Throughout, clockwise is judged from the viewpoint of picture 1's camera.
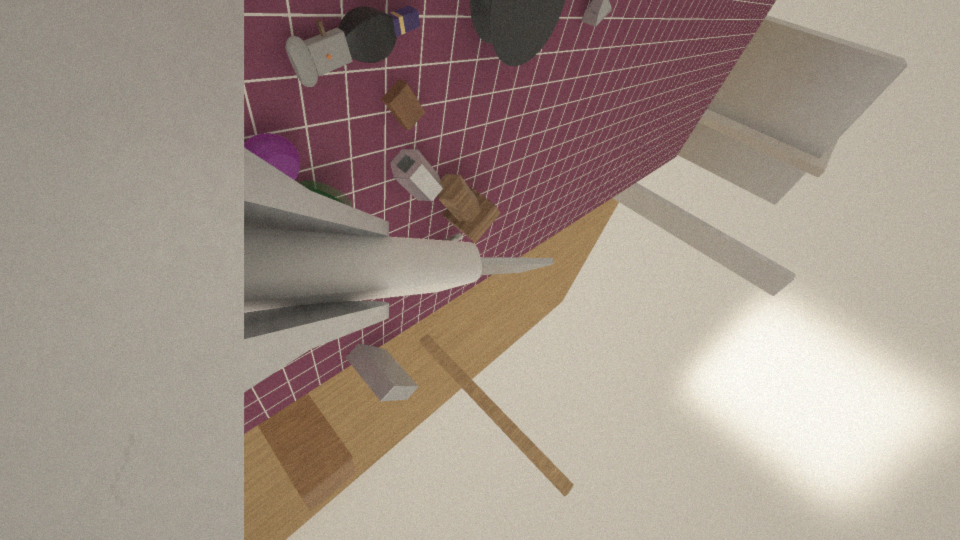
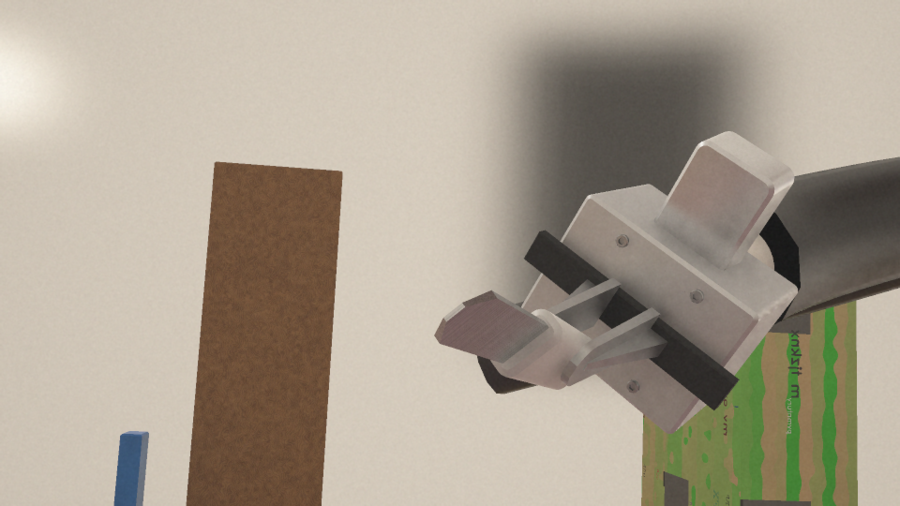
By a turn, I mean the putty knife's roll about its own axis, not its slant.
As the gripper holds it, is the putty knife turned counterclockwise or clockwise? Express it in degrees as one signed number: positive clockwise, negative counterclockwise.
-13
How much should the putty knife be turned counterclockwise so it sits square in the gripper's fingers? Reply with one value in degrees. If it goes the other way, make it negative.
-13
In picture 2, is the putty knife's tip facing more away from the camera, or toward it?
Toward
